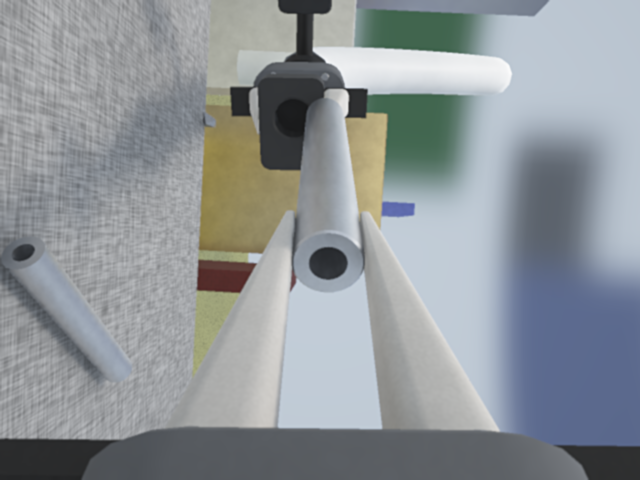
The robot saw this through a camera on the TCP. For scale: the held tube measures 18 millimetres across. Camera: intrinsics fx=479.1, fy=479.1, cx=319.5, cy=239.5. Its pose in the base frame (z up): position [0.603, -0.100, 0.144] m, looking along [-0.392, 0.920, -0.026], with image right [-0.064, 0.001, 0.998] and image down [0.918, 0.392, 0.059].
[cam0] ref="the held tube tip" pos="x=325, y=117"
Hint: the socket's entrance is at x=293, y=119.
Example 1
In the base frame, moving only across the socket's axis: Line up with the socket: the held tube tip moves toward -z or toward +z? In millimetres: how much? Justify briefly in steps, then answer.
Move to the right ≈ -15.6 mm, along [-0.06, 0.00, 1.00]
Move toward the bottom of the picture ≈ 2.3 mm, along [0.66, 0.75, 0.04]
z: -15.6 × 1.0 + 2.3 × 0.04 = -15.5 mm
=> -z, 15.5 mm
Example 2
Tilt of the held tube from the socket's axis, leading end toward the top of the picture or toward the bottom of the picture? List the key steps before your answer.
Leading end at x=325, y=117
50 mm back along its center line: x=325, y=152
If it were straight, that would be at x=326, y=143
The difference has a component of 8.7 px toward the bottom of the picture
At about 2.54 px/mm, that's 8.7 / 2.54 = 3.4 mm
Its rear end leans asin(3.4 / 50) = 4° that way, so its leading end points toward the top of the picture
=> Up
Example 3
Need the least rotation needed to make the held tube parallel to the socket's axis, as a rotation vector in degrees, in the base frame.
[0, 0, -4]
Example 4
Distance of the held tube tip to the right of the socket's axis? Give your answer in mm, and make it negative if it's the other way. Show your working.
Leading end at x=325, y=117, socket at x=293, y=119
Gap along the axis ≈ 6.5 mm
Pushed straight in, it lands at x=325, y=114
Its miss has a component of 31.7 px to the right
Scale that way ≈ 2.03 px/mm
Offset = 31.7 / 2.03 = 15.6 mm
=> 15.6
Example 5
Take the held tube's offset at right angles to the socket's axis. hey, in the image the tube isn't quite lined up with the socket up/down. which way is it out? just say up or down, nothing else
up
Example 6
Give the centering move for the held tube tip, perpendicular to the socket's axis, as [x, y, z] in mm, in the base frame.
[2.5, 1.8, -15.5]
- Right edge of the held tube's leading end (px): x=343, y=117
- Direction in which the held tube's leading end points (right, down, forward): [0.00, -0.50, 0.87]
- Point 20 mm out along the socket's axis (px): x=291, y=128
